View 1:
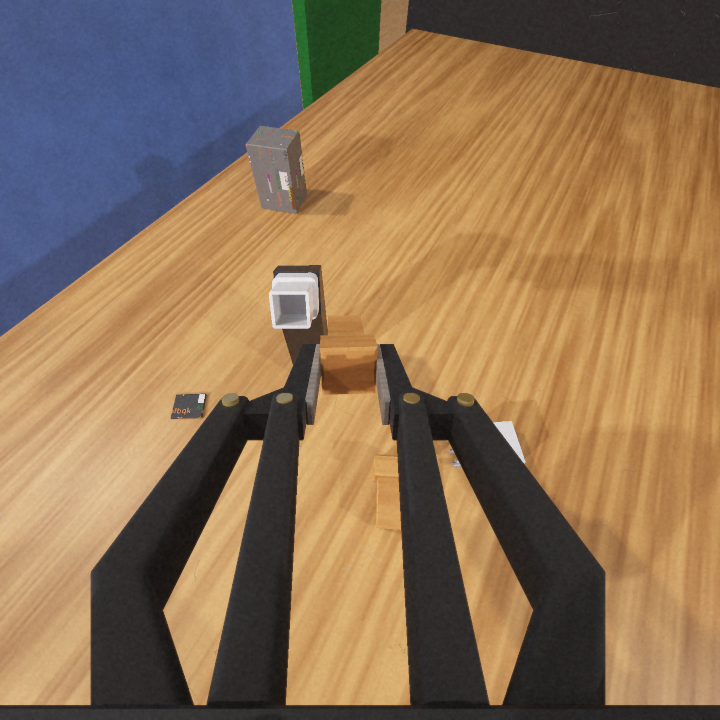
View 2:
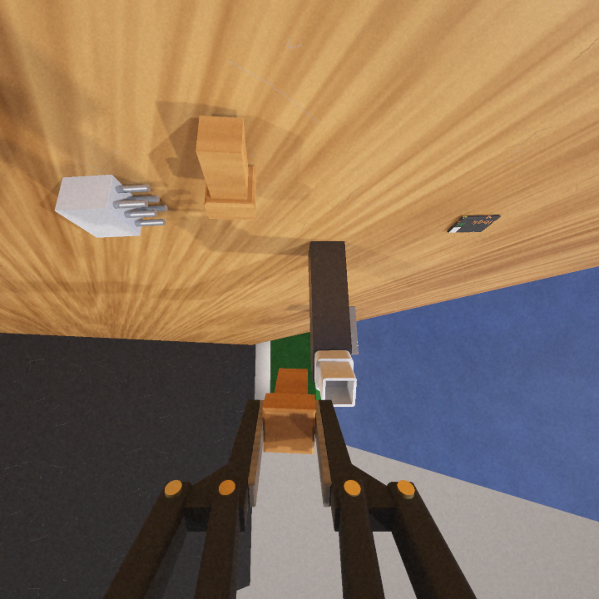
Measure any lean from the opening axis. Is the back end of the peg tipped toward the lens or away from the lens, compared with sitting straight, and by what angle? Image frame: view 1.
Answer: Away from the lens, 2°
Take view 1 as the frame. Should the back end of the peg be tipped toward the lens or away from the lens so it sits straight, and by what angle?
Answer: Toward the lens, 2°
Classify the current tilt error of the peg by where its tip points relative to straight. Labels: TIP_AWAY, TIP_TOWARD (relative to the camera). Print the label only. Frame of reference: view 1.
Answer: TIP_TOWARD
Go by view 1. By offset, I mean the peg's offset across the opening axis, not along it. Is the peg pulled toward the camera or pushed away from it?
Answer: pushed
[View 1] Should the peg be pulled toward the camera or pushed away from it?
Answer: pulled
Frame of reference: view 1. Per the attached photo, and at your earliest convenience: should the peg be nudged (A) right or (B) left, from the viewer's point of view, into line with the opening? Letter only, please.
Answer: B
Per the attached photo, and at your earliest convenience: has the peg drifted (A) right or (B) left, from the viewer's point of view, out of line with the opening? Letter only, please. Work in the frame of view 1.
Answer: A
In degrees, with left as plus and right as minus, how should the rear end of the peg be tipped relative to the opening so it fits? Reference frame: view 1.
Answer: +4°
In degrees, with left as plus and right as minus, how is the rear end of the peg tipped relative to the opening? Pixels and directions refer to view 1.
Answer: -4°
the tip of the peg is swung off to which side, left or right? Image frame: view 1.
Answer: left
